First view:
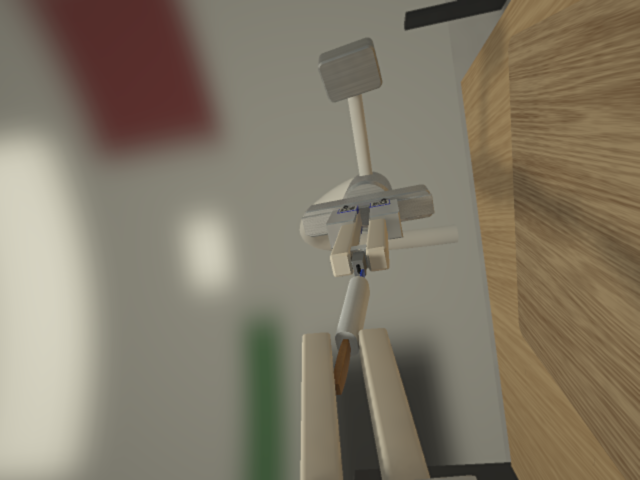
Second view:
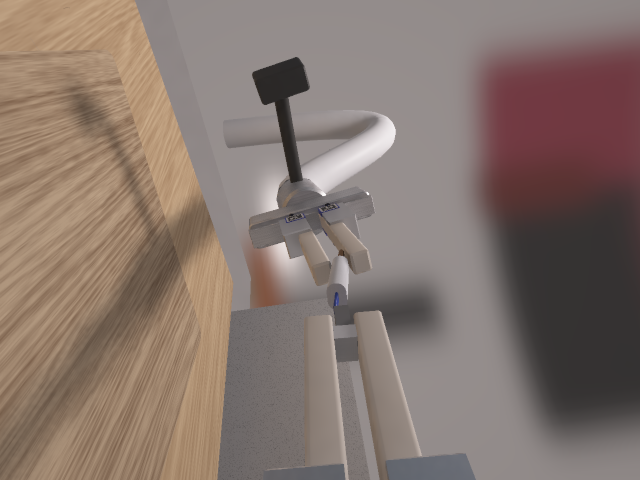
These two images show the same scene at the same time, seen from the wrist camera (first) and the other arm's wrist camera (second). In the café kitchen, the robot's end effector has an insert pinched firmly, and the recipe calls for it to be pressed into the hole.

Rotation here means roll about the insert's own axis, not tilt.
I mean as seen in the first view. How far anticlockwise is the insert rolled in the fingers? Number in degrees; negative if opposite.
+7
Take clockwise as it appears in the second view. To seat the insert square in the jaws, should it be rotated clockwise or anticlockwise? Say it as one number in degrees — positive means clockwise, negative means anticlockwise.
-7
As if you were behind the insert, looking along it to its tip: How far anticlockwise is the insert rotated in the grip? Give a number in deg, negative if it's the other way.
+7
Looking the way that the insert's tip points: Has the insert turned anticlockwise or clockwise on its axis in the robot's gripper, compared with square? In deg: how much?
7 deg anticlockwise
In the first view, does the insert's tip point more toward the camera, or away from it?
away
